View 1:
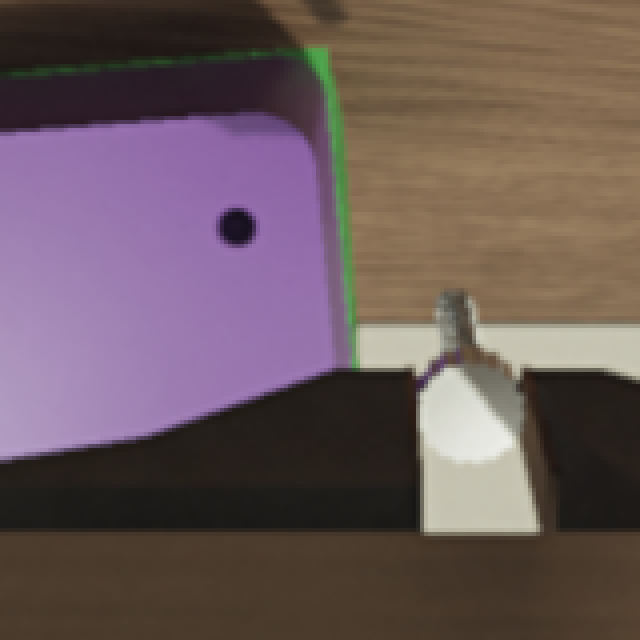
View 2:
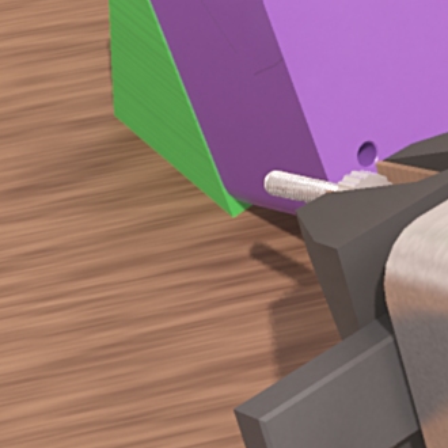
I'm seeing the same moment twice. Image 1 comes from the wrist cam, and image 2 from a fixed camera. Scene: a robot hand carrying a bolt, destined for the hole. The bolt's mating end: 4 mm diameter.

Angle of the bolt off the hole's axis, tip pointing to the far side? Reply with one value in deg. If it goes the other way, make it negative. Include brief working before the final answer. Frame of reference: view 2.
If it were straight, the bolt would be seen about 38° from end-on
It's seen about 38° from end-on
Its rear end leans 38 - 38 = 0°
So: 0

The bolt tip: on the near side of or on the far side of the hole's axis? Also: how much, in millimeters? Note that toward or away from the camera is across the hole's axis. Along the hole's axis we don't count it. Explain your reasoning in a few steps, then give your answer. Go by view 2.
View 2: tip at (273, 182), hole at (368, 154)
View 1: tip at (453, 305), hole at (236, 227)
Let g be the gap along the axis, d the offset away from view 2's camera, and s the offset downward in view 2
s ≈ 7.8 mm
In view 2 it looks -14.1 mm out along the axis: 0.65 g + 0.76 d - 0.01 s = -14.1
In view 1 it looks 24.7 mm across the axis (right is positive): -0.97 d + 0.26 s = 24.7
Solving: g = 5.8 mm, d = -23.4 mm
So: near side, 23.4 mm

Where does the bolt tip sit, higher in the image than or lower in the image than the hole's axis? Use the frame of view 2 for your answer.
lower

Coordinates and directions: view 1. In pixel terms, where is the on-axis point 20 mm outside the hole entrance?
(213, 294)

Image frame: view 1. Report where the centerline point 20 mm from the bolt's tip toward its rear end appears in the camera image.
(467, 388)

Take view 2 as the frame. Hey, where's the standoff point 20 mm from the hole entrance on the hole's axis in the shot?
(446, 169)

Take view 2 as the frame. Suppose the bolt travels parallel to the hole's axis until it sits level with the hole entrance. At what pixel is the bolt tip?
(252, 177)

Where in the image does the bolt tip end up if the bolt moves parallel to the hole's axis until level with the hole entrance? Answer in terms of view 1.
(450, 284)

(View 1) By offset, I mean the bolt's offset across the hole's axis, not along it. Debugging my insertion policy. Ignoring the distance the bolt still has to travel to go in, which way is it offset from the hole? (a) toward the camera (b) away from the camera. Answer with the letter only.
b

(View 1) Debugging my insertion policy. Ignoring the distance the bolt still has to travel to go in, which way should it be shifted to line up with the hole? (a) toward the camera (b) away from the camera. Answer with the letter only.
a
